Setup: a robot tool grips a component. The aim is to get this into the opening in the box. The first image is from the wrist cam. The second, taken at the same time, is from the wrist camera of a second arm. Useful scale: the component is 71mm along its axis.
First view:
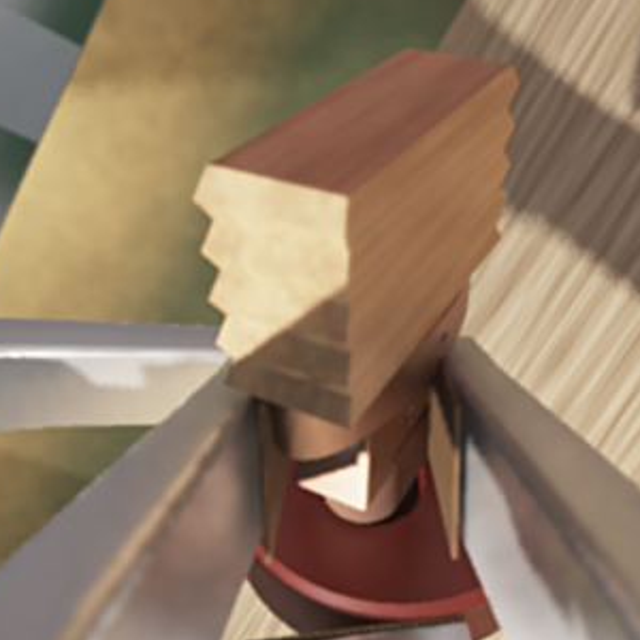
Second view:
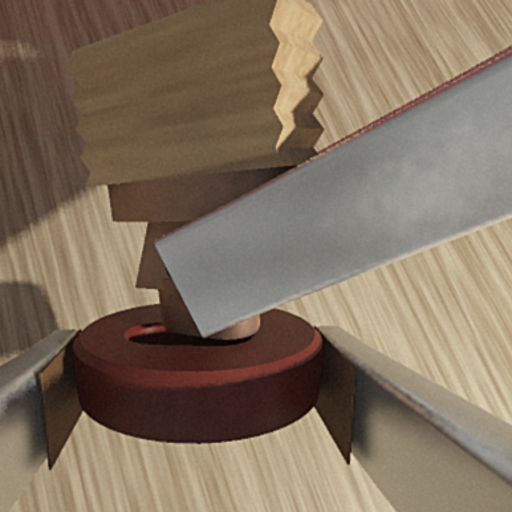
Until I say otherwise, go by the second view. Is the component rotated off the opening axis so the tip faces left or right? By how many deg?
4° right
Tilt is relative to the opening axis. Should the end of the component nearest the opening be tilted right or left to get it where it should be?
left
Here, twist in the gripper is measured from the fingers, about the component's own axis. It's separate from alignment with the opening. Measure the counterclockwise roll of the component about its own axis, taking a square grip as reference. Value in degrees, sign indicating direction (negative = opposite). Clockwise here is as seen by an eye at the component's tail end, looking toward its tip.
-29
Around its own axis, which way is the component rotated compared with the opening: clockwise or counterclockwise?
clockwise
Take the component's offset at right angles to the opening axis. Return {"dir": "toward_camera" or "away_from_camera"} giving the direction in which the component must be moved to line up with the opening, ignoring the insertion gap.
{"dir": "toward_camera"}
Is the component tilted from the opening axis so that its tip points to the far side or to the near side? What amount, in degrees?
0°
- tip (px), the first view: (381, 469)
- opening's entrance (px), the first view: (371, 452)
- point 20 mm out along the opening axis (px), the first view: (372, 379)
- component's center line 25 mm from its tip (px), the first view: (381, 368)
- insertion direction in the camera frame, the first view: [-0.02, 0.76, 0.65]
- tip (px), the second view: (209, 327)
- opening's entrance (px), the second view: (189, 333)
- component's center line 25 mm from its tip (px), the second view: (201, 233)
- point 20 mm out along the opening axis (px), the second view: (187, 257)
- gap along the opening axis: 1.0 mm
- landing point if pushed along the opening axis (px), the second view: (209, 331)
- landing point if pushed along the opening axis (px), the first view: (380, 473)
